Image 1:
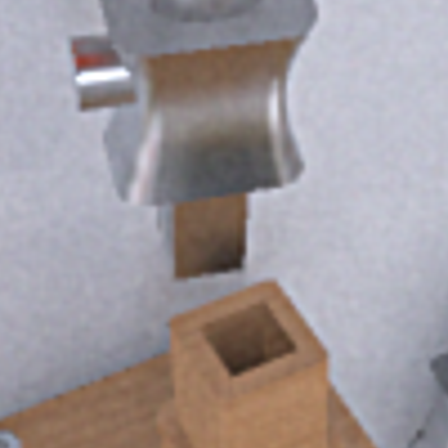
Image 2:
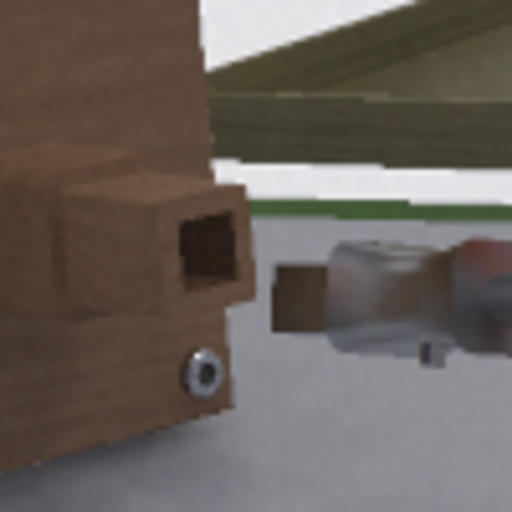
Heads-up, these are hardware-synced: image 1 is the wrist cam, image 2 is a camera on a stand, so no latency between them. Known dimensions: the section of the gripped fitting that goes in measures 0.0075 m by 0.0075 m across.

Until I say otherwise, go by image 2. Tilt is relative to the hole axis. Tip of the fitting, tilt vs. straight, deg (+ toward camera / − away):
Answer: -2°
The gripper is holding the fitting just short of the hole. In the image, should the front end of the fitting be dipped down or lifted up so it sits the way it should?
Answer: up
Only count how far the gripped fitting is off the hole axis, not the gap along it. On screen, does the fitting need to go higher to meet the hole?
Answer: Yes
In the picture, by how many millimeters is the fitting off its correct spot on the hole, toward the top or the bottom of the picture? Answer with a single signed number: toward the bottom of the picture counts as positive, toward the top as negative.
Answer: +3.8 mm
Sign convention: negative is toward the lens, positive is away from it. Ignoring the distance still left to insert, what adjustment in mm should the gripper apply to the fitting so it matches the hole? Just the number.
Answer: -4.0
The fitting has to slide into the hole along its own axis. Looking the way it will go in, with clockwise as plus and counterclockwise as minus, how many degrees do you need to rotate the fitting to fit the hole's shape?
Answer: -15°
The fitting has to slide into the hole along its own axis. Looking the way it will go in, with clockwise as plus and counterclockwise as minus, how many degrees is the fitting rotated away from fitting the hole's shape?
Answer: +15°
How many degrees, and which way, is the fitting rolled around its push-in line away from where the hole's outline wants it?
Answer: 15° clockwise.
